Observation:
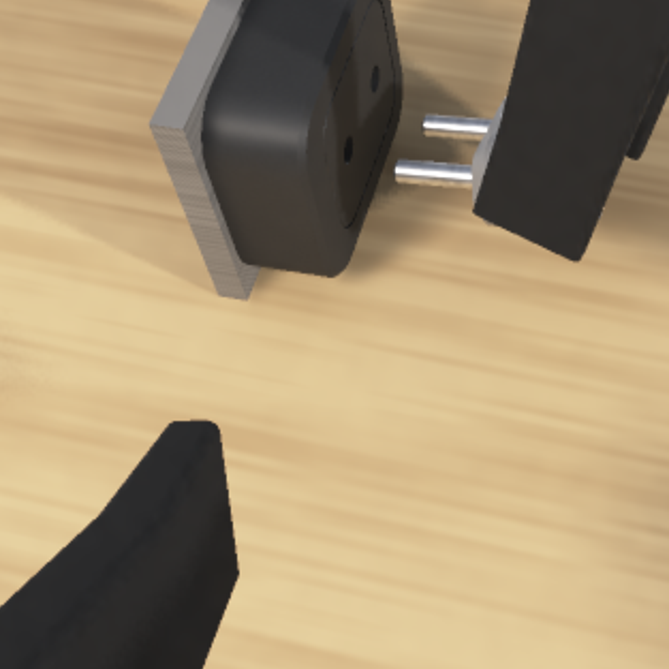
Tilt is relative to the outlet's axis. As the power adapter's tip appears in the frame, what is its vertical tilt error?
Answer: Tip tilted down
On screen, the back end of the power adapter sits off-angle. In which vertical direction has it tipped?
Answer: Up
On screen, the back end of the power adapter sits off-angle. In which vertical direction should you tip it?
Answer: Down
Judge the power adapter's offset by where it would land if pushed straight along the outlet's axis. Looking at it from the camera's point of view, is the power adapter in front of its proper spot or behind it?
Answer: front
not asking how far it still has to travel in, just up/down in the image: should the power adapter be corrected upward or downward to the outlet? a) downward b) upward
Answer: b
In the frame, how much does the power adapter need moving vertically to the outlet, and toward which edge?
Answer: 5 mm, toward the top edge
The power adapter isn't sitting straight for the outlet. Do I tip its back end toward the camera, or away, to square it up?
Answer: Away
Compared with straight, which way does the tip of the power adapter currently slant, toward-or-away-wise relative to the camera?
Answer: Away from the camera
